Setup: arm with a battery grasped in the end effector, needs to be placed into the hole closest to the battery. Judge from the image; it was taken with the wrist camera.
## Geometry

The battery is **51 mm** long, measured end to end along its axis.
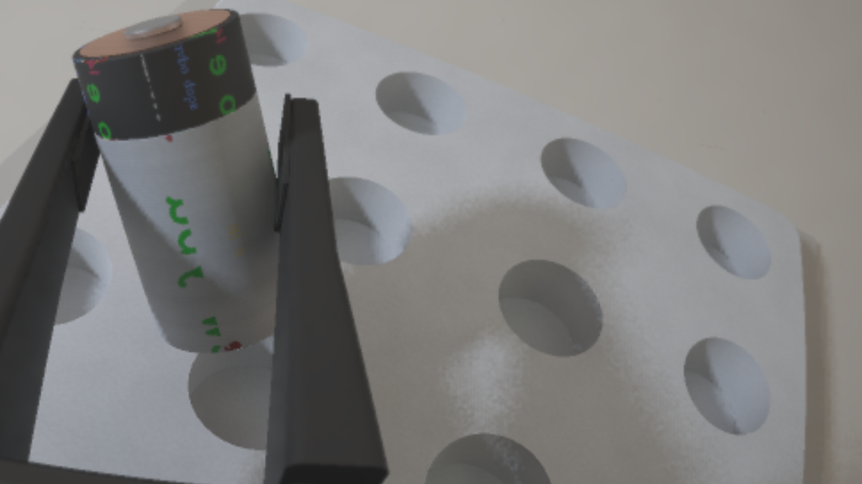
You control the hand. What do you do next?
Tilt the battery's back end 21.2° right and 21.3° towards the camera, pivoting on its leading end. Shift the battery 7.9 mm right and 4.3 mm towards the camera. Then slide it straight in.
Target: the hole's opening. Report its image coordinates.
[257, 386]
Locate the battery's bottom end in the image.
[228, 309]
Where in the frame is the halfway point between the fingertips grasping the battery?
[192, 110]
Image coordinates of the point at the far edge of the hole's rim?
[268, 329]
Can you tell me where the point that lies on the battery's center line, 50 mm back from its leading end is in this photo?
[154, 31]
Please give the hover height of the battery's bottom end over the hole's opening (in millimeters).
18.1 mm
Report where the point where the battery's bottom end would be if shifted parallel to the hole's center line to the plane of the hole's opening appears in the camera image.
[221, 359]
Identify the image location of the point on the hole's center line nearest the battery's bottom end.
[269, 338]
